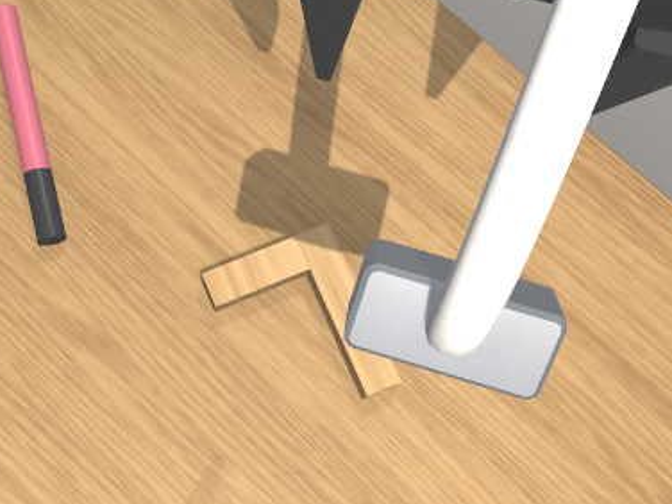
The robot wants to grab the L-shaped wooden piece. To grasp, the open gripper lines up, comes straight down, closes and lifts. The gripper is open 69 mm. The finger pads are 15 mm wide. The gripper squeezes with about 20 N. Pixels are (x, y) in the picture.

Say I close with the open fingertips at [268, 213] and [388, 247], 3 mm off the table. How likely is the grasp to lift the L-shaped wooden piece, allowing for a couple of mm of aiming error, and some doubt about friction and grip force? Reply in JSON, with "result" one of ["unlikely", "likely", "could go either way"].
{"result": "unlikely"}
